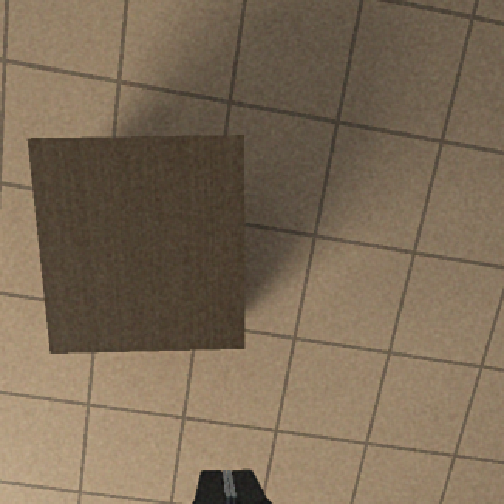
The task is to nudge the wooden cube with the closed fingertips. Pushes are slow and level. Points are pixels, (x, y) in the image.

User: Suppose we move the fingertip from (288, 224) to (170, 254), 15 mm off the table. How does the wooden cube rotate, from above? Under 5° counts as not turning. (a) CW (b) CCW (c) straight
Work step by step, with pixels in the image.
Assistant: In the image, it goes mostly left.
The center of mass is at (151, 254). Projected to the push's height, it's at (155, 256).
The push's line passes through the center of mass.
Pushing left, through the center of mass, slides it with almost no turn.
Answer: c
